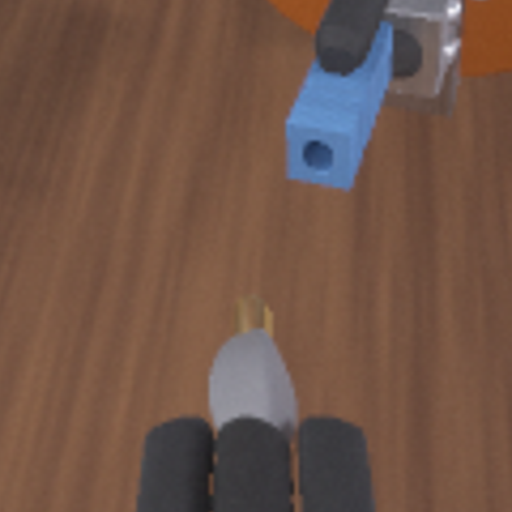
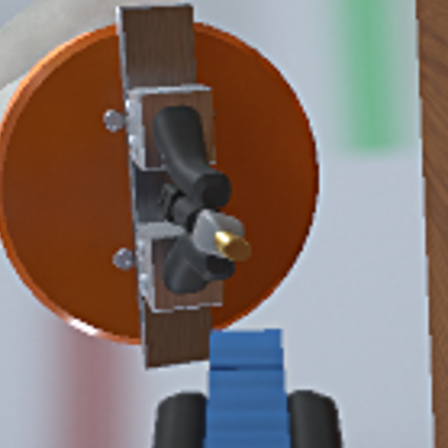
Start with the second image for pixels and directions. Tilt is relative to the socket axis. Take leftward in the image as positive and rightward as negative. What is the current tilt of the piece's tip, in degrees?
-15.0°

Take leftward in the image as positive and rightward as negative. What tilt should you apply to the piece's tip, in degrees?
15.0°

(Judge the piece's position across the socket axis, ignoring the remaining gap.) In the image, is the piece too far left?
Yes

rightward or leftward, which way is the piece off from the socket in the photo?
leftward

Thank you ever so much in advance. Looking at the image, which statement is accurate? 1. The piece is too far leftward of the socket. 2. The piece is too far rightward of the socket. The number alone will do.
1

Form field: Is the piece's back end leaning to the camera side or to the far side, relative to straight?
The back end leans 19.1° to the far side.

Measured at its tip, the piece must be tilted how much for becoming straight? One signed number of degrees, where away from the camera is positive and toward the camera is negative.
+19.1°
